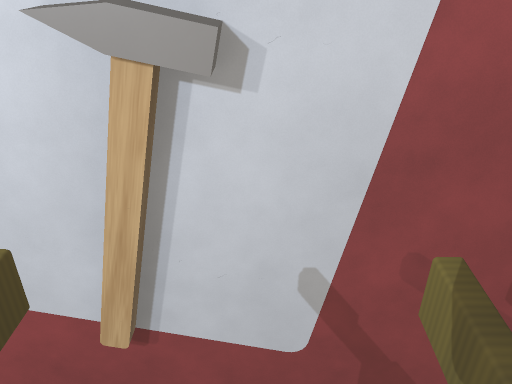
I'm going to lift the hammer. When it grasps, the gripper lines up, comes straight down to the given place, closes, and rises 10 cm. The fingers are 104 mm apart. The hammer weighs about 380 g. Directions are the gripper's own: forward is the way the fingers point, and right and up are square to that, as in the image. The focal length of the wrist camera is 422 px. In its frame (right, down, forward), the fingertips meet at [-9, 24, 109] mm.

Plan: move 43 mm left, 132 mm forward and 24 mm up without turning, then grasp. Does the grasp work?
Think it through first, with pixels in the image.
Open fingertips: [57, 67] and [262, 69]
Their height above the table: 21 mm
Way in: clear.
The fingers overlap it by 3 mm from their tips.
They meet a corner or a slope.
That's too steep for friction to hold.
Answer: No.

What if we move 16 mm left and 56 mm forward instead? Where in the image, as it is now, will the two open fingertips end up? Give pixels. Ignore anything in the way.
[54, 180] and [332, 184]

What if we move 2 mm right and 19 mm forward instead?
[61, 237] and [411, 243]
